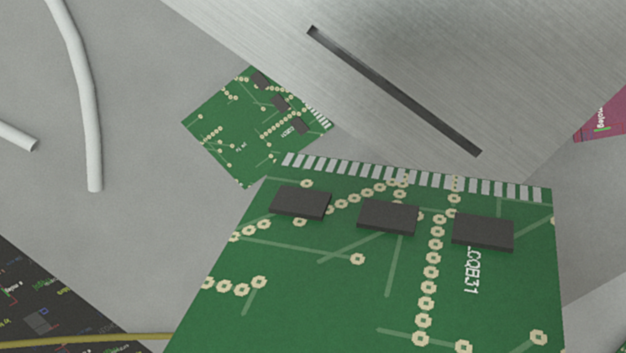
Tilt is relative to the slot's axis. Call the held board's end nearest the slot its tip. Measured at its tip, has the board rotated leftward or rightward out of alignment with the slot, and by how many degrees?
Rightward, 9°
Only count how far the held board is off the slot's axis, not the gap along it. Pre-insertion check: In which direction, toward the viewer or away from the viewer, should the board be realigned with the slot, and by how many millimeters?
Toward the viewer, 3.8 mm
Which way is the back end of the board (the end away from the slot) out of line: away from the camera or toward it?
Away from the camera
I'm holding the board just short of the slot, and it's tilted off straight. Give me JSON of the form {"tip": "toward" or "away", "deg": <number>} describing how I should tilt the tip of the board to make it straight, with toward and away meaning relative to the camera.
{"tip": "away", "deg": 11}
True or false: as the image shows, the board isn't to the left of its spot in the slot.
True
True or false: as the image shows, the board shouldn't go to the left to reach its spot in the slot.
False
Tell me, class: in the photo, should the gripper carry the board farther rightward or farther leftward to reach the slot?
It should carry it farther leftward.
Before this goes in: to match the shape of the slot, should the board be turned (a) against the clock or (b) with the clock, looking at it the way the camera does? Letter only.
b
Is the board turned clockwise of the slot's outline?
No.
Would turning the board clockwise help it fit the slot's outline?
Yes.
